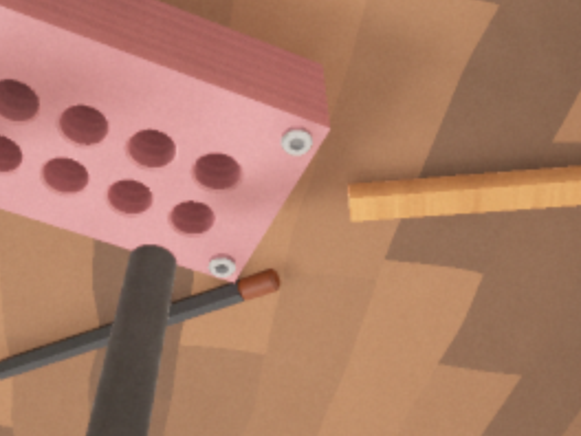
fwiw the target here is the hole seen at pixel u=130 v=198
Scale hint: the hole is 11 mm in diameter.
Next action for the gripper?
Shift the held workpiece 8 mm left and 1 mm to the near side. Then guide it straight in.
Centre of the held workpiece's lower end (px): (153, 261)
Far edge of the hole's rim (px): (127, 215)
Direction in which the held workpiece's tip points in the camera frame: [0.07, -0.59, 0.81]
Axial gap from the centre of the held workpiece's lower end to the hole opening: 17 mm
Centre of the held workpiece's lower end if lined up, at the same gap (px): (117, 251)
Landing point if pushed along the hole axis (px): (162, 208)
